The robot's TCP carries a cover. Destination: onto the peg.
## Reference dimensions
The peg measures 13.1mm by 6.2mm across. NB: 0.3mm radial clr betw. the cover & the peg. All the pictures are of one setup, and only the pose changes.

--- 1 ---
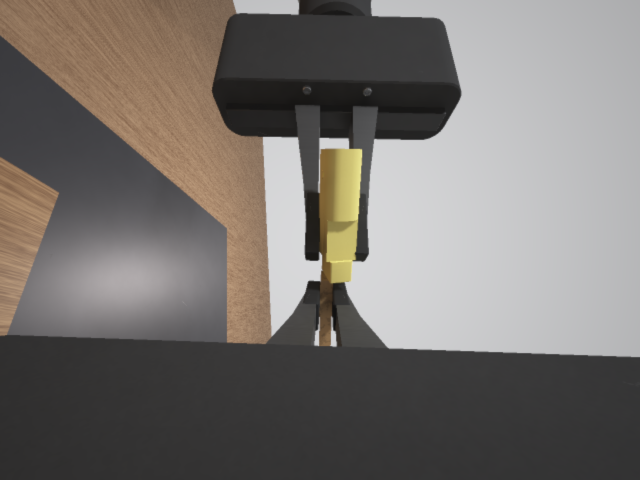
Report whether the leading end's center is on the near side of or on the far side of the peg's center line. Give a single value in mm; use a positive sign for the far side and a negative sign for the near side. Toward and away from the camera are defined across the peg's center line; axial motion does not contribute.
-1
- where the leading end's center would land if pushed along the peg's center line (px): x=335, y=276
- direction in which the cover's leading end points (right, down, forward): [-0.02, 0.95, 0.30]
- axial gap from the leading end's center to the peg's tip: 1 mm

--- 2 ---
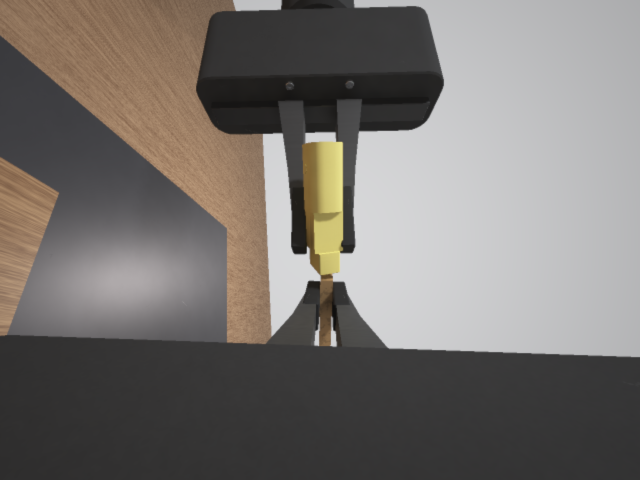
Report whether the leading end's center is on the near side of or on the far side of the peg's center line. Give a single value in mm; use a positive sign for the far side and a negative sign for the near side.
2
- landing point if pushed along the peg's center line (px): x=324, y=273
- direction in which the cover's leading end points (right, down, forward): [0.02, 0.96, 0.27]
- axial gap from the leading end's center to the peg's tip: 3 mm

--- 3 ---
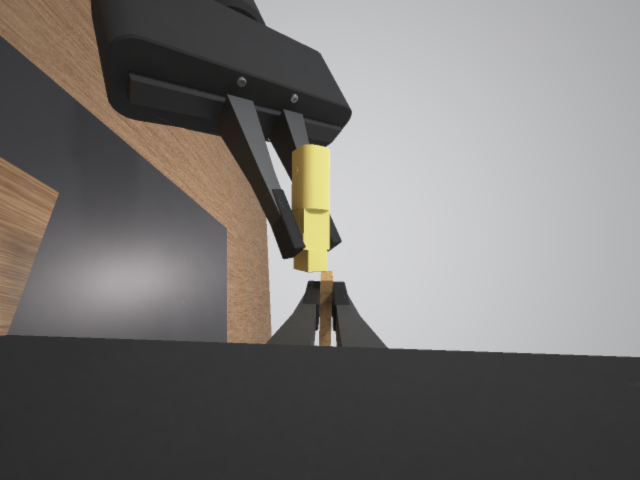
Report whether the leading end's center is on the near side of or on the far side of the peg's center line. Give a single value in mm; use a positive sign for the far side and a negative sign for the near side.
0
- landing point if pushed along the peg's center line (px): x=309, y=275
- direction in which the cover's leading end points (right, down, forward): [-0.01, 1.00, -0.01]
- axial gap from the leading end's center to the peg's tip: 3 mm

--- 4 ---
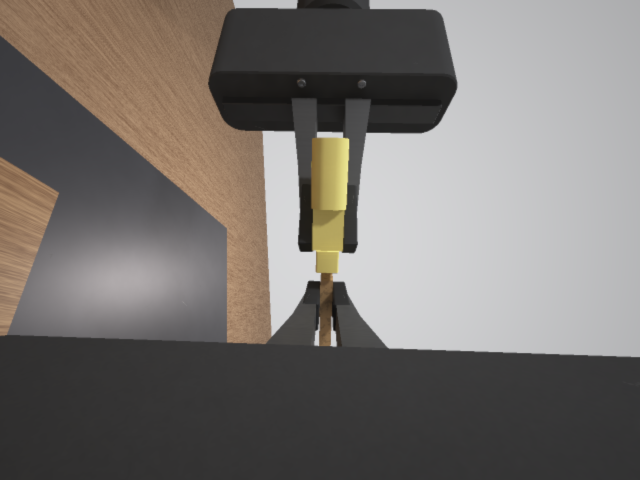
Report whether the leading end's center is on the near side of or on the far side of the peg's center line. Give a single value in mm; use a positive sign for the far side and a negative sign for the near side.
0
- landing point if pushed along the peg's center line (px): x=326, y=275
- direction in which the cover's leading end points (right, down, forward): [-0.02, 0.97, 0.25]
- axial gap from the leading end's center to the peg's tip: 5 mm
